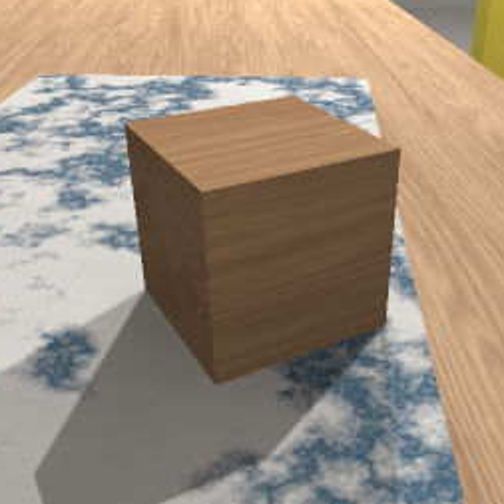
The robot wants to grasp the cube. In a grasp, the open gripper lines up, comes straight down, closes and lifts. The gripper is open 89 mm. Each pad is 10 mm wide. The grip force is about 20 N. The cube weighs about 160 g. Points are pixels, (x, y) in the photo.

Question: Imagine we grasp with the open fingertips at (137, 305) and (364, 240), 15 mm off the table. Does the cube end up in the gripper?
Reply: Yes
